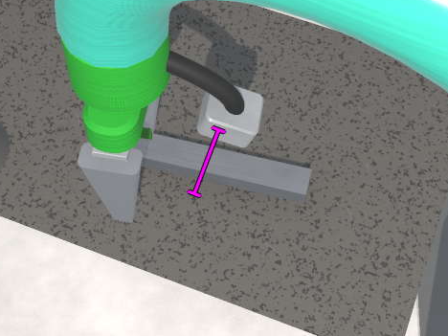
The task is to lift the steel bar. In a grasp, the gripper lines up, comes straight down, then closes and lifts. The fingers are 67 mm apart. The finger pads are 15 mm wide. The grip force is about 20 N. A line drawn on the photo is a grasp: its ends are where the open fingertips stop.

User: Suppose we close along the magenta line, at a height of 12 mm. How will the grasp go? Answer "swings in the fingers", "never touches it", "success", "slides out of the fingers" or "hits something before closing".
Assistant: success
